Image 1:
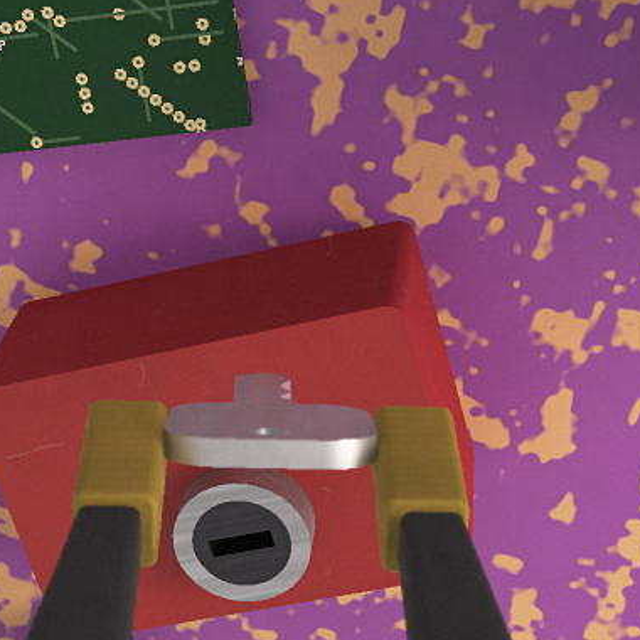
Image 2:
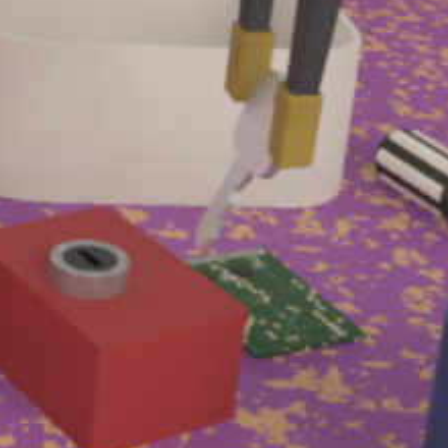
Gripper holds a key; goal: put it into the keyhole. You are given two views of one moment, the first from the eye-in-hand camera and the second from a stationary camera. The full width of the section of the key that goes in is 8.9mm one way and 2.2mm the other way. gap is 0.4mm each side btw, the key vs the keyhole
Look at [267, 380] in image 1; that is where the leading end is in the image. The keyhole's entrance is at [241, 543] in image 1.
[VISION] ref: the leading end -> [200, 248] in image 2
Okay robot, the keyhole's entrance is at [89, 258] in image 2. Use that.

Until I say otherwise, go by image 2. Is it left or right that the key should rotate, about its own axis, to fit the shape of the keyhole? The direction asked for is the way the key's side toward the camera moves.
right

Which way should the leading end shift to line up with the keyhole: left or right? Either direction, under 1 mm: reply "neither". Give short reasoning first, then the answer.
Leading end at [200, 248], keyhole at [89, 258]
Gap along the axis ≈ 3.0 mm
Pushed straight in, it lands at [199, 258]
Its miss has a component of 108.7 px right
Scale that way ≈ 3.79 px/mm
Offset = 108.7 / 3.79 = 28.7 mm
So: left

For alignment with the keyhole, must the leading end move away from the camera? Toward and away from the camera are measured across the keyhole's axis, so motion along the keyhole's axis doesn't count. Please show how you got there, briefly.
Image 2: leading end at [200, 248], keyhole at [89, 258]
Image 1: leading end at [267, 380], keyhole at [241, 543]
Let g be the gap along the axis, d the offset away from image 2's camera, and s the offset to the right in image 2
s ≈ 28.7 mm
In image 2 it looks 5.4 mm out along the axis: 0.89 g + 0.46 d - 0.02 s = 5.4
In image 1 it looks -1.9 mm across the axis (right is positive): -0.99 d + 0.17 s = -1.9
Solving: g = 3.2 mm, d = 6.8 mm
So: no
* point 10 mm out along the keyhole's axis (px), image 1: [232, 581]
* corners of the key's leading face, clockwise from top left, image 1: [257, 373], [276, 373], [276, 388], [257, 388]
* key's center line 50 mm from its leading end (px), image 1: [270, 450]
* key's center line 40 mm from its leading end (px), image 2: [269, 123]
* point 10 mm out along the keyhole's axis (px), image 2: [93, 224]
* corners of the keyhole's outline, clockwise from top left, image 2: [75, 251], [84, 249], [104, 265], [95, 267]
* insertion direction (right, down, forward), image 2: [-0.08, 0.94, 0.32]
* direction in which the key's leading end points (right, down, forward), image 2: [-0.42, 0.85, 0.32]
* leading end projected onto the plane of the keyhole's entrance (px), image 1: [269, 370]
